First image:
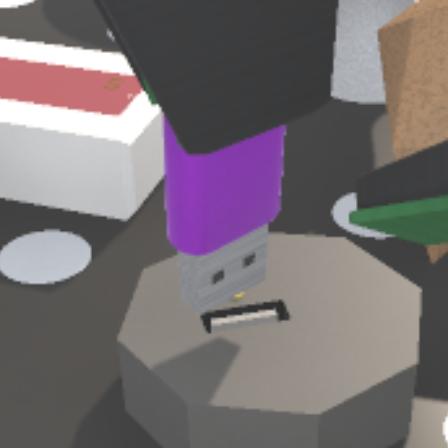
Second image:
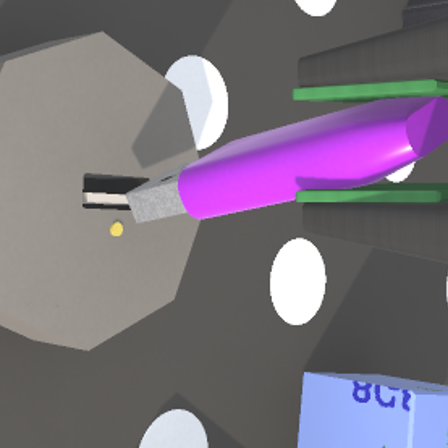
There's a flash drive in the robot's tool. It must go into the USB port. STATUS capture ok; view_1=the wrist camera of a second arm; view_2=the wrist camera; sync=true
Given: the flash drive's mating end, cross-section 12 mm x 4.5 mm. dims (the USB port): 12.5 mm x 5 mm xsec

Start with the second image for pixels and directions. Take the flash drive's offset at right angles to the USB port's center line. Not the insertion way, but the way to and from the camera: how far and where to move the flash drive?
3.1 mm closer to the camera

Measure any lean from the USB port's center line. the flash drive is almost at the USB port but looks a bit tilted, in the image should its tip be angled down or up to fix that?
its tip should be angled up.

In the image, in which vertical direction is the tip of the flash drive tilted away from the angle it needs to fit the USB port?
Down

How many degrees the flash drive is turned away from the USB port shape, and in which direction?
24.6° counterclockwise

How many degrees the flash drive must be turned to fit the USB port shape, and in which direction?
24.6° clockwise

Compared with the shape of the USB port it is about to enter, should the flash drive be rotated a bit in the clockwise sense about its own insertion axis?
Yes

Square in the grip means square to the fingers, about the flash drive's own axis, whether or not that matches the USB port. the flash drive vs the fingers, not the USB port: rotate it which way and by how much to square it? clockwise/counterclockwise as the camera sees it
clockwise, 18.7°

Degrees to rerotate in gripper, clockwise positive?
+18.7°

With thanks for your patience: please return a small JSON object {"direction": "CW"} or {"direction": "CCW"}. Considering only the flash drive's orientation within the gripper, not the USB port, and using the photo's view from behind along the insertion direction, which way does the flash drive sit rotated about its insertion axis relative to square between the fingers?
{"direction": "CCW"}
